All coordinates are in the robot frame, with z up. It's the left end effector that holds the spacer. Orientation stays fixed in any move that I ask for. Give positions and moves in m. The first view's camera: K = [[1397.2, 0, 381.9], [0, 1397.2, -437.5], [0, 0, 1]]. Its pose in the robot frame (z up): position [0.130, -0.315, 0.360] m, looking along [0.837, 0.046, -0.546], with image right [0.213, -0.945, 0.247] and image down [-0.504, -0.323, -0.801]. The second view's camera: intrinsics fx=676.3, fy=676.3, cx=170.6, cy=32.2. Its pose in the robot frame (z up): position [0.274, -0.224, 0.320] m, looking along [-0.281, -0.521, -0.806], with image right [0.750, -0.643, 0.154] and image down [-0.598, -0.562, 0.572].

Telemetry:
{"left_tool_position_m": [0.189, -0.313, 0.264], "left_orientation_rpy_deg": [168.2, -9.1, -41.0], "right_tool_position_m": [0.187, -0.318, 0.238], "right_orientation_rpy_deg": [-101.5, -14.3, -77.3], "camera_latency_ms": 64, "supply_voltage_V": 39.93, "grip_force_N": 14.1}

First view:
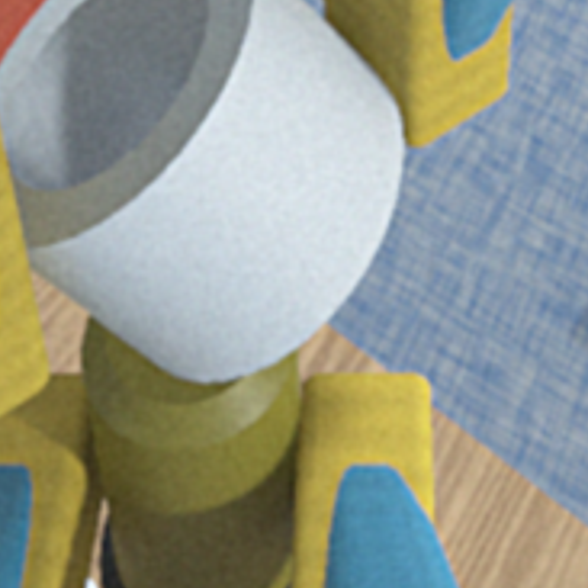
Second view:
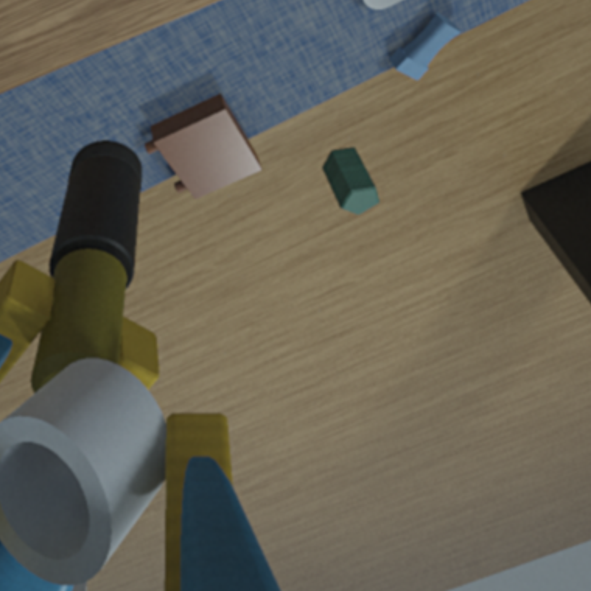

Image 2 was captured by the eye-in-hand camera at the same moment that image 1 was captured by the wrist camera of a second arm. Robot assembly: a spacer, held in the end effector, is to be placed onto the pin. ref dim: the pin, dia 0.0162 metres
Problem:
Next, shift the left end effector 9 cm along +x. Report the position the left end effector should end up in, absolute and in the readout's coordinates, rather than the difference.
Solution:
[0.279, -0.313, 0.264]
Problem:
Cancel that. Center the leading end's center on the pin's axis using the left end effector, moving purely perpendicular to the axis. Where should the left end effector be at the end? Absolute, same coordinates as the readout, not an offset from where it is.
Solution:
[0.183, -0.309, 0.263]
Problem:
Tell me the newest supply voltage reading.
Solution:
39.93 V
